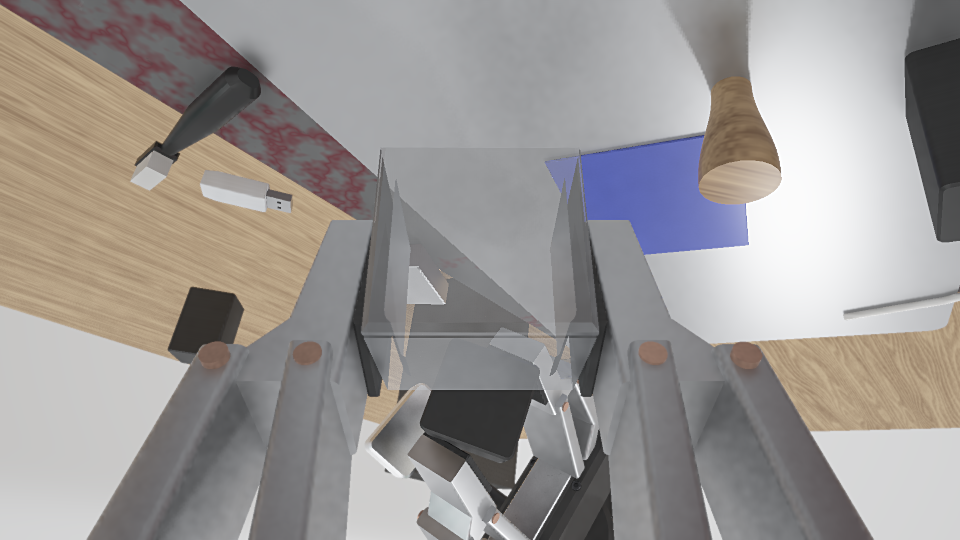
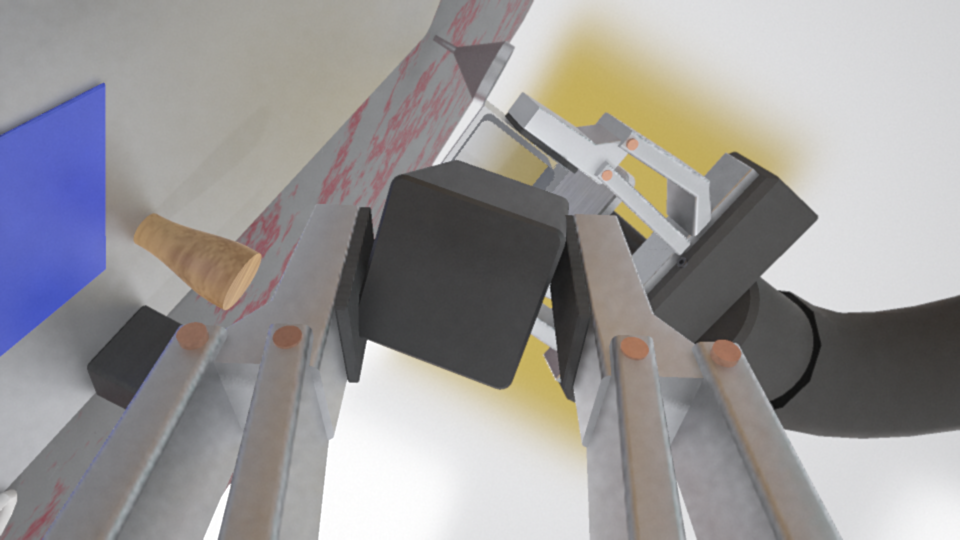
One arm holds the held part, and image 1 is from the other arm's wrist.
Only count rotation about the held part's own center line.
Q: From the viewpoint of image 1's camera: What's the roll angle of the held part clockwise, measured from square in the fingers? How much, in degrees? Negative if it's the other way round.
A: -16
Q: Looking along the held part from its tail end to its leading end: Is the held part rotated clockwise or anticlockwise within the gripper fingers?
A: Clockwise
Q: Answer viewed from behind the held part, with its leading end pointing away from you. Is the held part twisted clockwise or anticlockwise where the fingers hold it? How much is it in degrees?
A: Clockwise, 16°
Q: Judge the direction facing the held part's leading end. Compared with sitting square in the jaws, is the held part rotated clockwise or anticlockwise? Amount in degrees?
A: Anticlockwise, 16°
